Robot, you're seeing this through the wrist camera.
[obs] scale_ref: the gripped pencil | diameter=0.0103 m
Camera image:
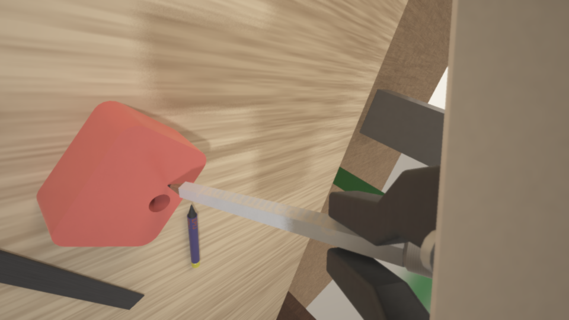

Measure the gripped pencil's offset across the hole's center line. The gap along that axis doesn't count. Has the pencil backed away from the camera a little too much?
No
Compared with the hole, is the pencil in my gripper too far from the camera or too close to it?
It's too close to the camera.
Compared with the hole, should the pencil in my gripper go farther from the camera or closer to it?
It should go farther from the camera.
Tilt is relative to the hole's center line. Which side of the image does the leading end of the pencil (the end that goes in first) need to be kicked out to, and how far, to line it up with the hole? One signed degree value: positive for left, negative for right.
-13.6°
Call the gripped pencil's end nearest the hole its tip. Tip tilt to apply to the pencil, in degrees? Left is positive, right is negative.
-13.6°
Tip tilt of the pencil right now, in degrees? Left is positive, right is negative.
+13.6°
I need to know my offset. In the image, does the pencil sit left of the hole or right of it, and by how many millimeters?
Right of it, 10.1 mm
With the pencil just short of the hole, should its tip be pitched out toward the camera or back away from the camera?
Out toward the camera
